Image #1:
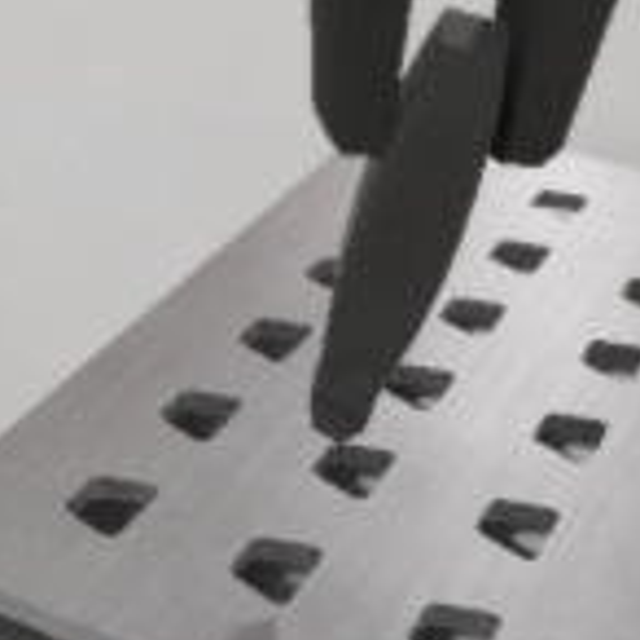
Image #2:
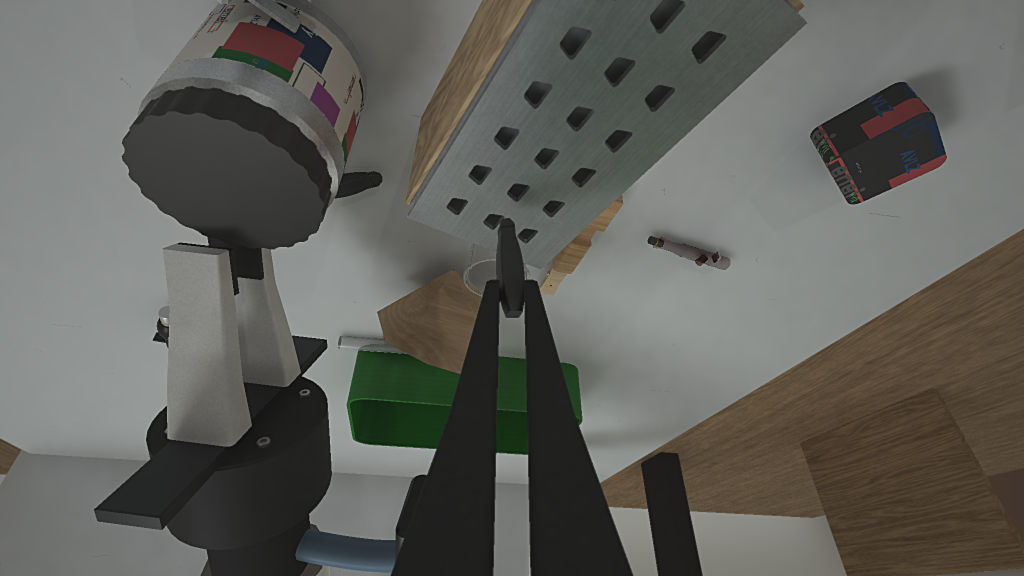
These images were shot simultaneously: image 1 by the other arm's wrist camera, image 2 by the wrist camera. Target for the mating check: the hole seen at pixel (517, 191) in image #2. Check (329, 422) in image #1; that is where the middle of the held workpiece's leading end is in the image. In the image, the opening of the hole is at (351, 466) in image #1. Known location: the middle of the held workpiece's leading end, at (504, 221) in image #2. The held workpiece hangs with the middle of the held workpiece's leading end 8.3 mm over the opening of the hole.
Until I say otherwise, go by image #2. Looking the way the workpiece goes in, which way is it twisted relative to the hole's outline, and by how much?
Counterclockwise, 18°

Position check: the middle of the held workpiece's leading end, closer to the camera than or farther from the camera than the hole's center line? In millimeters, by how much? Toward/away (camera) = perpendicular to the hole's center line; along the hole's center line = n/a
6.2 mm farther

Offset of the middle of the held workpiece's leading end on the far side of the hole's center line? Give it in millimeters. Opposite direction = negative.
+6.2

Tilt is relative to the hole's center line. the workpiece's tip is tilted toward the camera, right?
yes

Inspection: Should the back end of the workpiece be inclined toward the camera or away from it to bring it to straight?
The back end should be inclined 10° toward the camera.

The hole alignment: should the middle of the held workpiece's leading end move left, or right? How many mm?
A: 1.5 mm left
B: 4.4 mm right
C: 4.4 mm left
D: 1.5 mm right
B

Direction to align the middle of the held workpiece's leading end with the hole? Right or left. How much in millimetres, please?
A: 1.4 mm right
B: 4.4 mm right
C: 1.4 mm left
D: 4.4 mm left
B
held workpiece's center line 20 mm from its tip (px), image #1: (404, 222)
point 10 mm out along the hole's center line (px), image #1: (371, 368)
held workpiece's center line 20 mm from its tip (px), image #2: (509, 271)
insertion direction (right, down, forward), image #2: [0.00, -0.81, 0.58]
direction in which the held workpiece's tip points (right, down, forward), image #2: [-0.09, -0.90, 0.43]
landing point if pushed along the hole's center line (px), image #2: (504, 204)
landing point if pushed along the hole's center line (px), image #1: (313, 505)

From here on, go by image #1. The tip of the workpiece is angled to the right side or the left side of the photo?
It is angled to the left side.

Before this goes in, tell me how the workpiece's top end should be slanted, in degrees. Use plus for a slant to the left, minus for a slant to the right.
+8°
